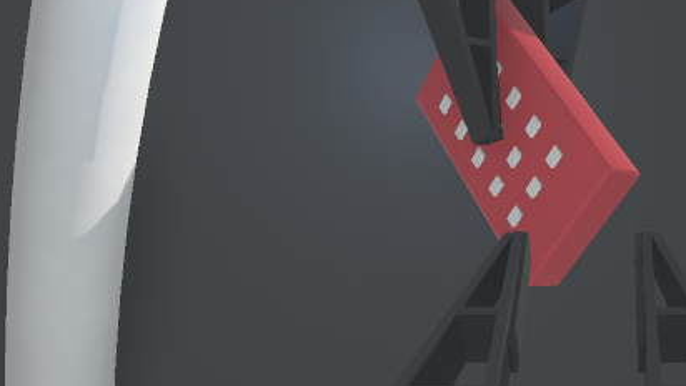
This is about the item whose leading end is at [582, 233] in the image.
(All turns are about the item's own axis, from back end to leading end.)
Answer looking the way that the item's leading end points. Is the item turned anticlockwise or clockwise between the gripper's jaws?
anticlockwise
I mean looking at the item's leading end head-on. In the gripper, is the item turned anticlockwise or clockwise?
clockwise
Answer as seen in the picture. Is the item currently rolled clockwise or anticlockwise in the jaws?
clockwise
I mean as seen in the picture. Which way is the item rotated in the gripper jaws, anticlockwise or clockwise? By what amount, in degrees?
5 degrees clockwise
